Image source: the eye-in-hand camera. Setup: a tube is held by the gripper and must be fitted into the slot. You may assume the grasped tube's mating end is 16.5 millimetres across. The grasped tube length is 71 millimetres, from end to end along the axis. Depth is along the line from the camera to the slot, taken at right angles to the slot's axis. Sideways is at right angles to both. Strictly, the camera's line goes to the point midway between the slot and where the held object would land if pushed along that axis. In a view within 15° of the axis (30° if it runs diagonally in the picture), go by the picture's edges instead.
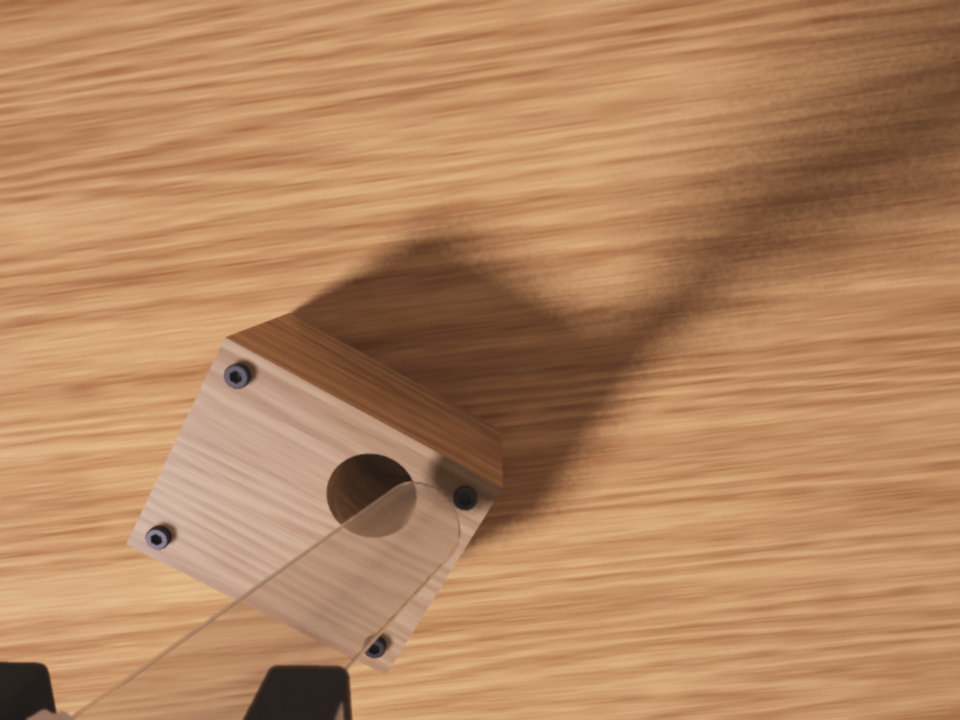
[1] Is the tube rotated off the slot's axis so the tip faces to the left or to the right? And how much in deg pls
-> Right, 21°
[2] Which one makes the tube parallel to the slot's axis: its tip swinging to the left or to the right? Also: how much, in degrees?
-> Left, 21°
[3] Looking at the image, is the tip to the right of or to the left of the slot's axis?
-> Right
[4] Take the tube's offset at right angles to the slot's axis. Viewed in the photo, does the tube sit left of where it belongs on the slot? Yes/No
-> No
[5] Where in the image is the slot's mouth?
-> [371, 496]
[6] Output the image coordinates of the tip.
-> [422, 521]
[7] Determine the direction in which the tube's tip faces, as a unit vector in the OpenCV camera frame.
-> [0.39, -0.17, 0.90]
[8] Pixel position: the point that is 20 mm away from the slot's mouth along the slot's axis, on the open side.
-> [346, 548]
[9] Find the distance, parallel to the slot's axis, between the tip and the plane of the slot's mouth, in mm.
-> 9.3 mm
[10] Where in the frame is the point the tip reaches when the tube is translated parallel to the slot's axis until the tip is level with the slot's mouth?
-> [428, 499]
